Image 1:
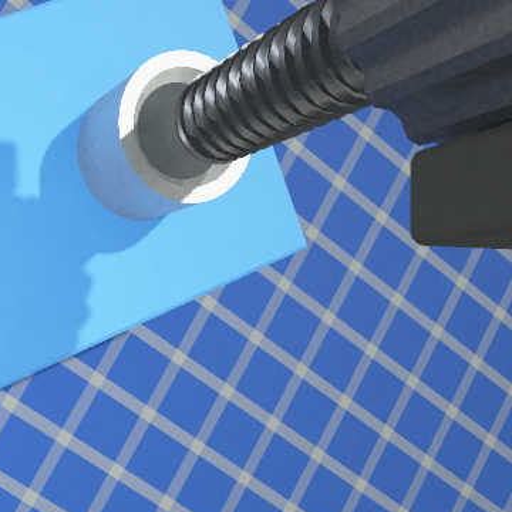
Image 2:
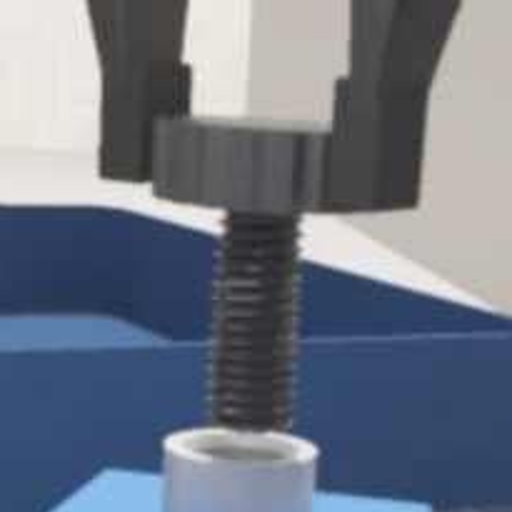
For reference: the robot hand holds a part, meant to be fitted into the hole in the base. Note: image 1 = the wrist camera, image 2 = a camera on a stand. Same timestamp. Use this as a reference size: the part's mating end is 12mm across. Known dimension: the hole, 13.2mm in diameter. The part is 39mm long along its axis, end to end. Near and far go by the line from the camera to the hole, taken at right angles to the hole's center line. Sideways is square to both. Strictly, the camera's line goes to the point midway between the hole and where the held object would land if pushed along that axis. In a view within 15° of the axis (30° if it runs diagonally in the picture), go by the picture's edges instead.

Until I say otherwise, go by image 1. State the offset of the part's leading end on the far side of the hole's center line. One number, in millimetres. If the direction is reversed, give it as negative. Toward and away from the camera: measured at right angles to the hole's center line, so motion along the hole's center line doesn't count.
+1.2

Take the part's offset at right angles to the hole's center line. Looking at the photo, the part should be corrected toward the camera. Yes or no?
Yes
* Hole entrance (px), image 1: (187, 126)
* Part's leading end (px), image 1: (212, 121)
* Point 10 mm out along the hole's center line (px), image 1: (245, 95)
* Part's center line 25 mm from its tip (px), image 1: (417, 13)
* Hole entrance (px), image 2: (240, 446)
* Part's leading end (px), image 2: (249, 424)
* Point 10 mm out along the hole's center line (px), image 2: (245, 373)
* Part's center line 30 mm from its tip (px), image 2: (263, 196)
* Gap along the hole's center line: 2.8 mm
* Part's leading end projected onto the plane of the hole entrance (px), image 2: (247, 445)
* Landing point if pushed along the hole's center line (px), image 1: (197, 128)
